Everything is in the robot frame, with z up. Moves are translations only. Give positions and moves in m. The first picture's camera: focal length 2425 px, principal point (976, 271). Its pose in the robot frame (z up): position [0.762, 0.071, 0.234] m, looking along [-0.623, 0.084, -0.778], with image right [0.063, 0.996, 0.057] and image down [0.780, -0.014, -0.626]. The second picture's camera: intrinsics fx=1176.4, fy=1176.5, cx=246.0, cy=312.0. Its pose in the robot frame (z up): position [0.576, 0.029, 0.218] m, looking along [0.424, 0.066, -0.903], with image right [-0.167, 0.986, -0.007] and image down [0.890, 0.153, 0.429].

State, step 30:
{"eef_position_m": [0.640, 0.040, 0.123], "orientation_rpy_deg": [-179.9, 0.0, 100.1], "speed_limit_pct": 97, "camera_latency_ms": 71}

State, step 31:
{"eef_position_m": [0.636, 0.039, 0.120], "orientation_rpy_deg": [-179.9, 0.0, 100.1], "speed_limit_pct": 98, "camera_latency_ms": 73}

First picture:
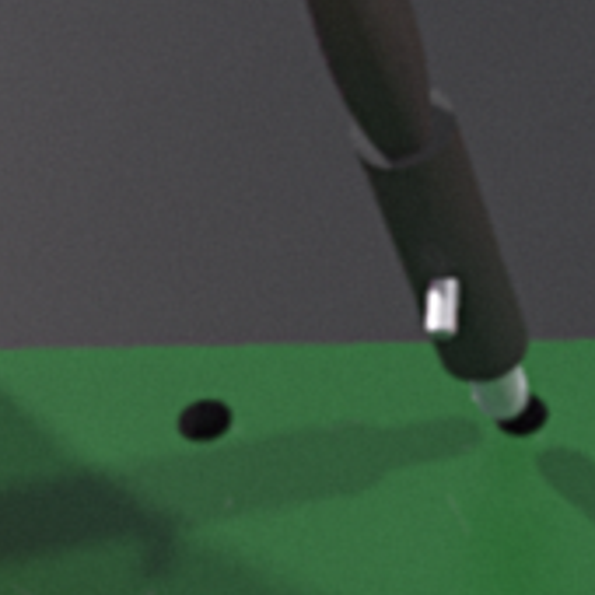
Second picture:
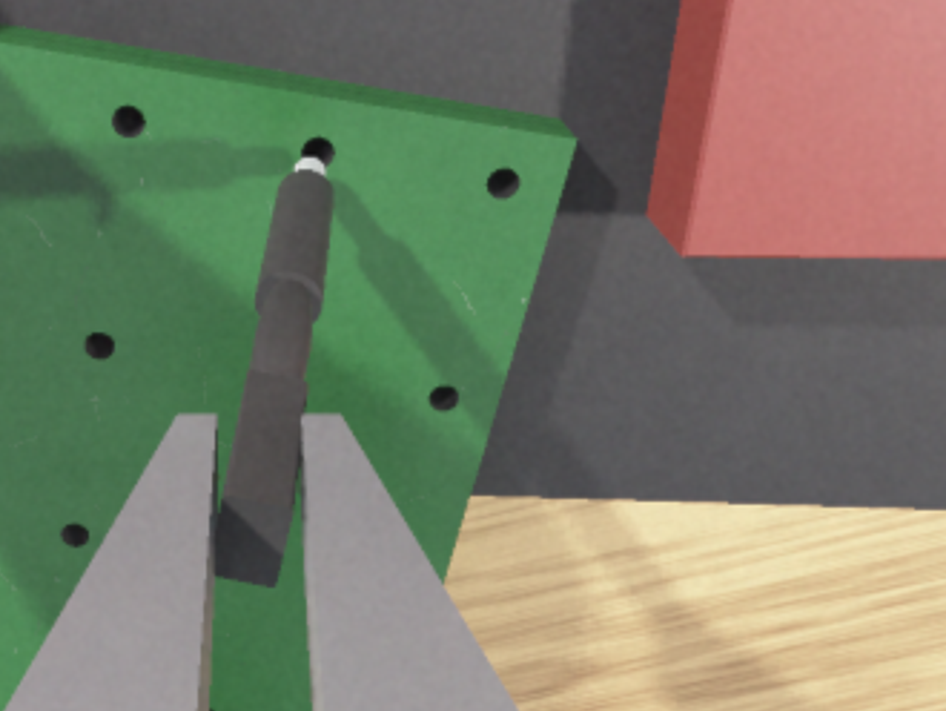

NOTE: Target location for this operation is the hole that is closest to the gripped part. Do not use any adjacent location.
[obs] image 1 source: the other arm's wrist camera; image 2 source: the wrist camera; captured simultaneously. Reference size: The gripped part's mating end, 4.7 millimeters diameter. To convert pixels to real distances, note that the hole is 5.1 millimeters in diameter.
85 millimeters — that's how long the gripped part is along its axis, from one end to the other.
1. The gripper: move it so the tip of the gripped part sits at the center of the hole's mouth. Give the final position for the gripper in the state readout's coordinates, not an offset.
[0.635, 0.040, 0.116]
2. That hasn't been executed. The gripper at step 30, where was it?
[0.640, 0.040, 0.123]
